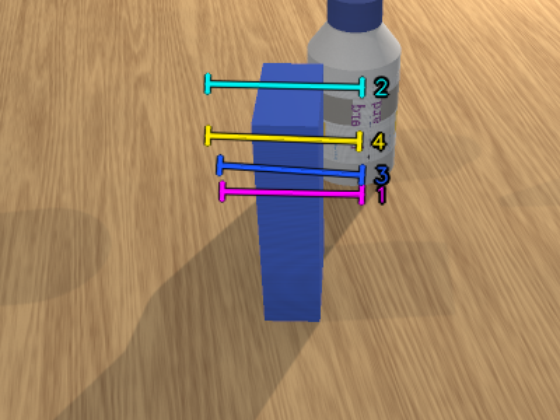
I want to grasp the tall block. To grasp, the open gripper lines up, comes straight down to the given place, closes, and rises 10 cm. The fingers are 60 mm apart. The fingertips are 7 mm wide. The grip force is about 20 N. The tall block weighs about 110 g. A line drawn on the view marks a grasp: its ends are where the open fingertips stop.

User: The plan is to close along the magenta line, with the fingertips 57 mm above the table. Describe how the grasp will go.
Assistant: It's held firmly, and lifts cleanly.
